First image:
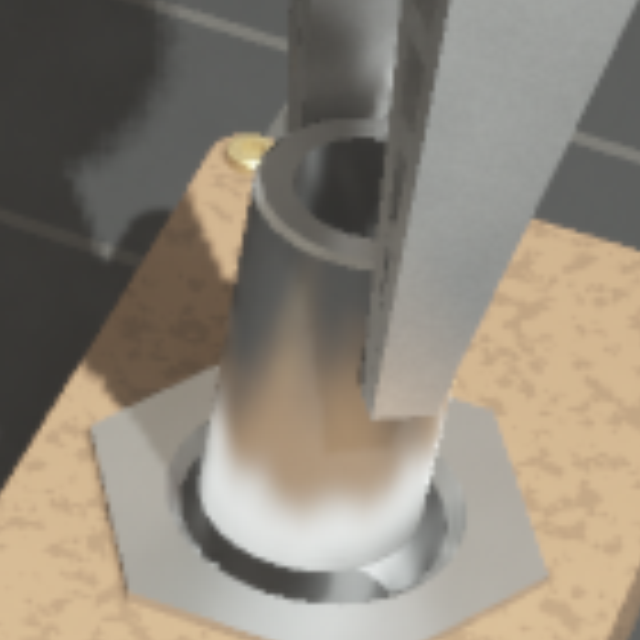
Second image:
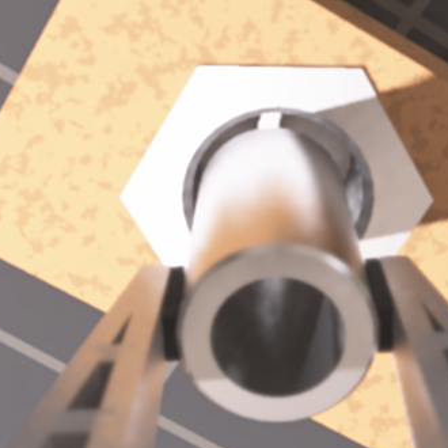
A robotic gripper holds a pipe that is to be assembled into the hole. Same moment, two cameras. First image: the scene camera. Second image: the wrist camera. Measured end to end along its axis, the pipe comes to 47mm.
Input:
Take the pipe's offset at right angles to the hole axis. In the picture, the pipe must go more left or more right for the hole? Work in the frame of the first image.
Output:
More right
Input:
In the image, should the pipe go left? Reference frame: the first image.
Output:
No
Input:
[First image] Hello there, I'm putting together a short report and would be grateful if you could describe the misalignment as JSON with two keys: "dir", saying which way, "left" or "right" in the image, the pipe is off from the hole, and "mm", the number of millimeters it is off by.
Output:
{"dir": "left", "mm": 0.8}
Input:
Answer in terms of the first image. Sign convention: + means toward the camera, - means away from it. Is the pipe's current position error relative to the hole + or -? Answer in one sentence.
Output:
The error is +.
